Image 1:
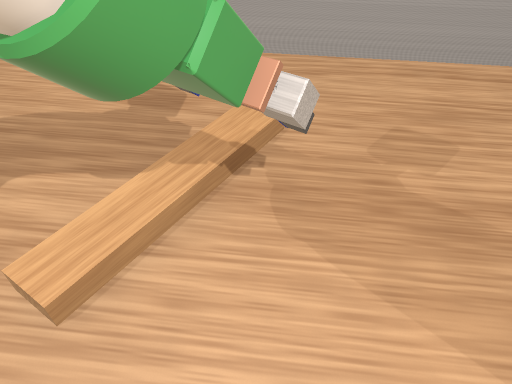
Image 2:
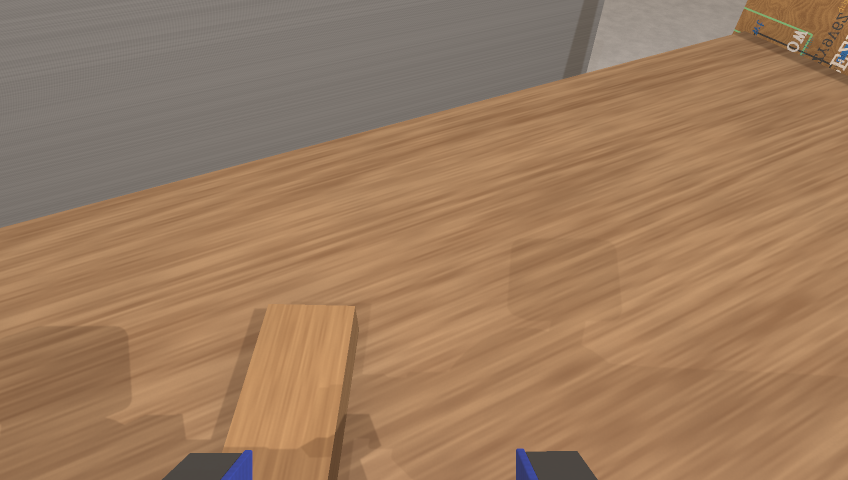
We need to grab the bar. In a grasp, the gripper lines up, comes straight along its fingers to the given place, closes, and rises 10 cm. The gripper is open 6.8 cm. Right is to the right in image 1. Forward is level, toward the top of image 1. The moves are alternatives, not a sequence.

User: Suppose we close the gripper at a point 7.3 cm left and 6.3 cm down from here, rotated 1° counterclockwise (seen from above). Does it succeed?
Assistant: No.

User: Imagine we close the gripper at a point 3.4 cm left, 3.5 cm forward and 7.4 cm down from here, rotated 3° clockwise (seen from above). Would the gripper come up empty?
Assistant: No

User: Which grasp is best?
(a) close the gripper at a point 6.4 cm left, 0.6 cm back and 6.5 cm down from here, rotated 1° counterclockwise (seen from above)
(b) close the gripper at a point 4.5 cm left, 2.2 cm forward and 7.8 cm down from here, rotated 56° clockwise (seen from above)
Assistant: (a)

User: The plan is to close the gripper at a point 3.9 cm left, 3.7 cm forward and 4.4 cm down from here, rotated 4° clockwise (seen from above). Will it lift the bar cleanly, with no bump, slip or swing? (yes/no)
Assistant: no

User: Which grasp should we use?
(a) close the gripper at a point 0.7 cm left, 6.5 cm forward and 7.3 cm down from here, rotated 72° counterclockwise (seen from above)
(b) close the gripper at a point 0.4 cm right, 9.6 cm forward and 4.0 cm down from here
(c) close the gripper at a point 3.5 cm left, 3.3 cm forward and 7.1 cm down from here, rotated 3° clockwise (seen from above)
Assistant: (c)
